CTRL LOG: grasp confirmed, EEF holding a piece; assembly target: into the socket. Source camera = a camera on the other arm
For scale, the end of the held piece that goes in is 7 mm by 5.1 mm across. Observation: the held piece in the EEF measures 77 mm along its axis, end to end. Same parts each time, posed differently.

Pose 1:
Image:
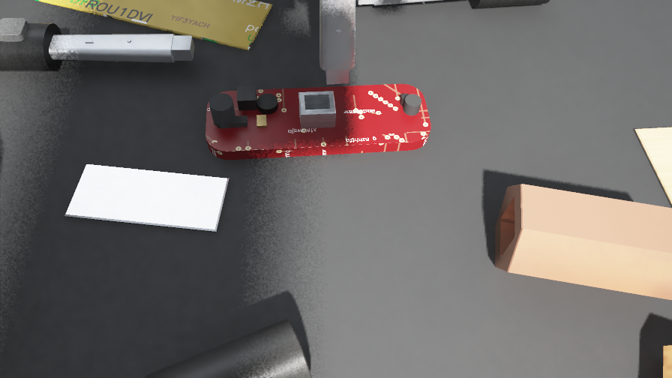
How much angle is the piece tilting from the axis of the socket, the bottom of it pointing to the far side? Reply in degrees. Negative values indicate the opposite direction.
-1.8
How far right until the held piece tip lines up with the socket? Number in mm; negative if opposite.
-6.1
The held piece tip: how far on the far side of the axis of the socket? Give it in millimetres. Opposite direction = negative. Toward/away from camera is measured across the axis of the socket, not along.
4.3
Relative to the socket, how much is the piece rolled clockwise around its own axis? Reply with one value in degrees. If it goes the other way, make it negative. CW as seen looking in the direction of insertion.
0.0
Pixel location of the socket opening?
(317, 101)
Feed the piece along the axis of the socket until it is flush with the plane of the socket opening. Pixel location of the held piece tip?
(336, 92)
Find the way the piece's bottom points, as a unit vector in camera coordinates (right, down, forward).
[-0.01, 0.56, 0.83]

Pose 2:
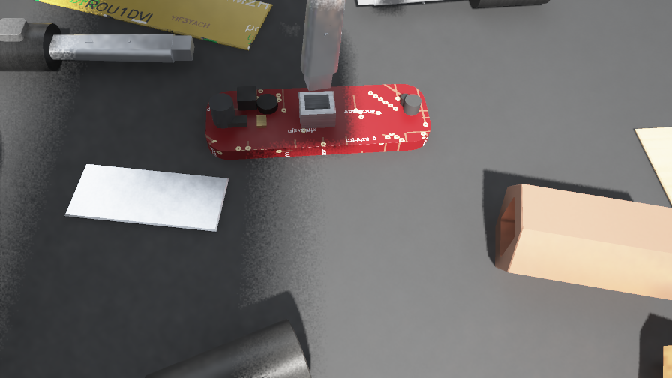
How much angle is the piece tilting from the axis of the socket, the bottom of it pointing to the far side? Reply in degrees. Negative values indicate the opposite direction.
-2.3
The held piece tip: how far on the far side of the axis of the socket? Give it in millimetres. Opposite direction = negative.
-2.5
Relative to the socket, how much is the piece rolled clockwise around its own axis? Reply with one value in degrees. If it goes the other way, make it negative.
-11.5
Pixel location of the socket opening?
(317, 101)
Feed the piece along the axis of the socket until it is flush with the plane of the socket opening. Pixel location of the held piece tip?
(317, 107)
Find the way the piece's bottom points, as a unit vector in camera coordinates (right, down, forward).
[-0.11, 0.57, 0.82]

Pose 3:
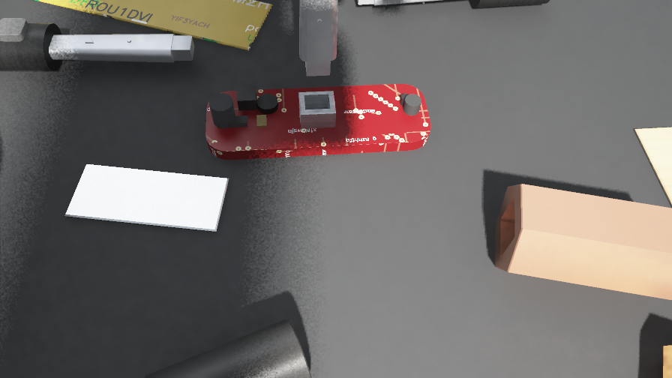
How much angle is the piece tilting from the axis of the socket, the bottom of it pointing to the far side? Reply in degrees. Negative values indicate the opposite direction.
0.0
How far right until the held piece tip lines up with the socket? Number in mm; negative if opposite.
0.0
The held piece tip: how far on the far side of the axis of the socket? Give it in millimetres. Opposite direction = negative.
0.0
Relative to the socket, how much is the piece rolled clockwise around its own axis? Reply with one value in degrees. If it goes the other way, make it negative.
0.0
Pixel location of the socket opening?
(317, 101)
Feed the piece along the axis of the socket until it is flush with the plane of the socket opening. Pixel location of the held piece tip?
(317, 101)
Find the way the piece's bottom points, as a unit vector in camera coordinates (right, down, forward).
[-0.05, 0.53, 0.84]

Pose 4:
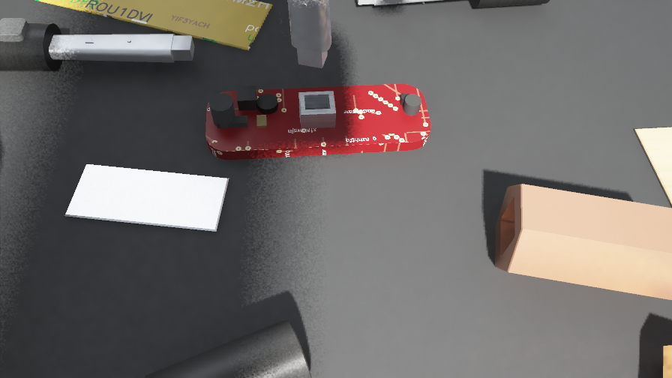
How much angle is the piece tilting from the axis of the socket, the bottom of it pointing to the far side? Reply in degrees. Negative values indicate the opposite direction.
-1.3
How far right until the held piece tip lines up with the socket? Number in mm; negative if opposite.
1.4
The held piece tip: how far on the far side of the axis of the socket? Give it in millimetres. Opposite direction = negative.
-4.9
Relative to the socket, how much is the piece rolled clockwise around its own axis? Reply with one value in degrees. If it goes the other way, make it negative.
20.2
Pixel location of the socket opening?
(317, 101)
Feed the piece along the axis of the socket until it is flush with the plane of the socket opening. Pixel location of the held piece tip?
(312, 113)
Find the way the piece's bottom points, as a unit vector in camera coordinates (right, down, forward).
[0.02, 0.55, 0.83]

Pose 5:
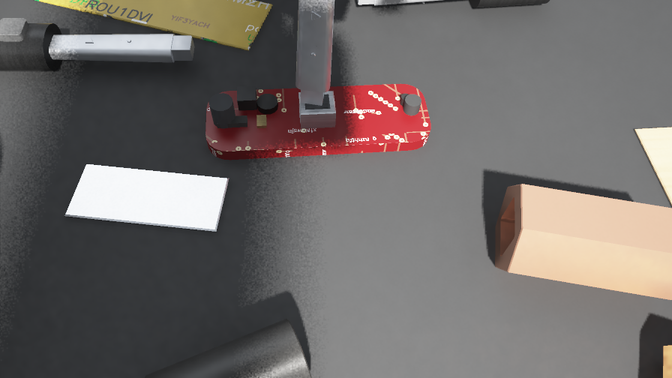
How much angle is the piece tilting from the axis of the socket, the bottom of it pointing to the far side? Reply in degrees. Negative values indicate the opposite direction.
-2.4
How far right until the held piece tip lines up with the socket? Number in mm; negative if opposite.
1.5
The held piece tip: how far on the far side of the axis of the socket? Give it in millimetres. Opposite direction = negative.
0.5
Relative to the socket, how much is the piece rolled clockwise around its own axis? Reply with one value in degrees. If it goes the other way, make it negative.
12.2
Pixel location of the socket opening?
(317, 101)
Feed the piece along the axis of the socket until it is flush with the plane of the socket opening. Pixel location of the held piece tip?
(312, 100)
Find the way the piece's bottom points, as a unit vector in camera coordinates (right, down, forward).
[-0.07, 0.57, 0.82]

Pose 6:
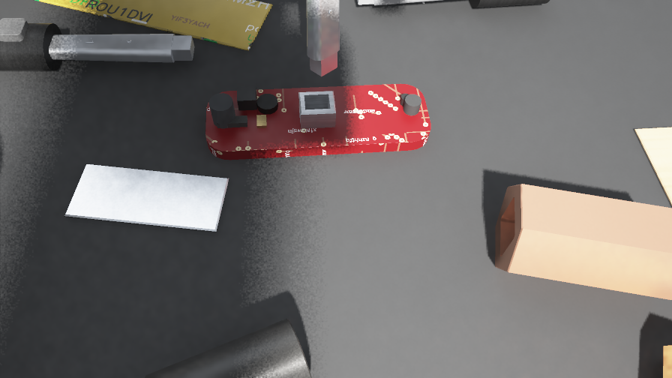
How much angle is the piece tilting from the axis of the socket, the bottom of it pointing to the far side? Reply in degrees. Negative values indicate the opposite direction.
-10.2
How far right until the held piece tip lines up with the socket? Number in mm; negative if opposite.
-1.9
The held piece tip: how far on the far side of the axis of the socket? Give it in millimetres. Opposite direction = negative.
6.6
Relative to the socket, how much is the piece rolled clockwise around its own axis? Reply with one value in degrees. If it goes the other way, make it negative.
-39.1
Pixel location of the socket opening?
(317, 101)
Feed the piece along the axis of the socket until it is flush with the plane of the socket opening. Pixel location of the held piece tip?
(323, 86)
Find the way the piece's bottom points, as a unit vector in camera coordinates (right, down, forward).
[-0.02, 0.68, 0.74]

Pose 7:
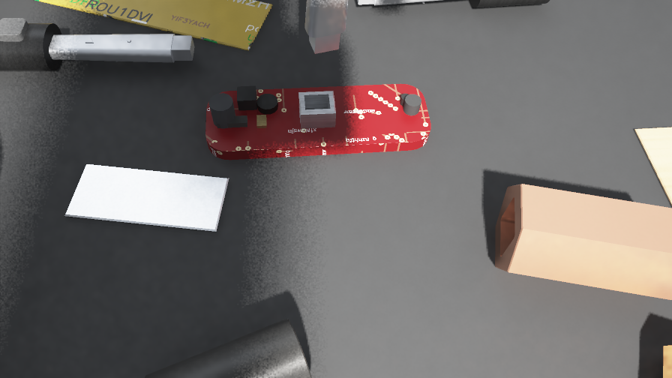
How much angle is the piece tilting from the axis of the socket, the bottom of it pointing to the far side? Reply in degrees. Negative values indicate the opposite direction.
1.5
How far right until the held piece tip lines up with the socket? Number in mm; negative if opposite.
-1.6
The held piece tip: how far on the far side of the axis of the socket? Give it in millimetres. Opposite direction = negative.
-3.1
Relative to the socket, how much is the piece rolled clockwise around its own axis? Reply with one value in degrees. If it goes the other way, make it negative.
-14.1
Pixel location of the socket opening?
(317, 101)
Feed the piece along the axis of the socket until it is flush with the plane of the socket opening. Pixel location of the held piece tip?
(321, 109)
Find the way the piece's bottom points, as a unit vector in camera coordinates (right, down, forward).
[-0.09, 0.51, 0.86]

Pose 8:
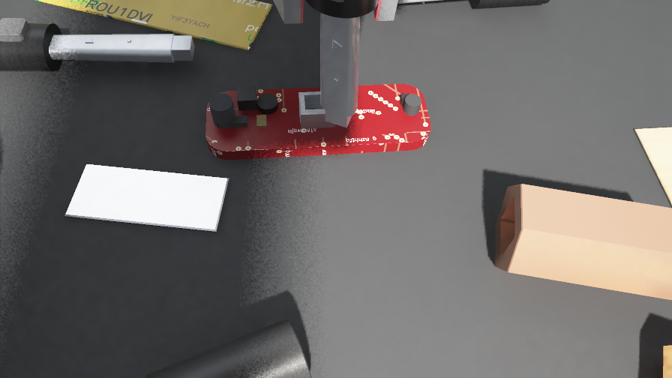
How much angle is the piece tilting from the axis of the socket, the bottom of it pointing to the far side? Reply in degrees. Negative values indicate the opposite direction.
3.5
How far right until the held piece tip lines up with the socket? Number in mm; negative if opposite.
-7.0
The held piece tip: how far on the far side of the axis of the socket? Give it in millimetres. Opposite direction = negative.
-10.1
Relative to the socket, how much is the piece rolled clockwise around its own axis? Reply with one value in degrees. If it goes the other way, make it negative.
26.1
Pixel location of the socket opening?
(317, 101)
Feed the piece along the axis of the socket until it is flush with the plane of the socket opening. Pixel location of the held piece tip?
(338, 127)
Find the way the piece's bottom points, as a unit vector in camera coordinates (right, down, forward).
[-0.01, 0.48, 0.88]
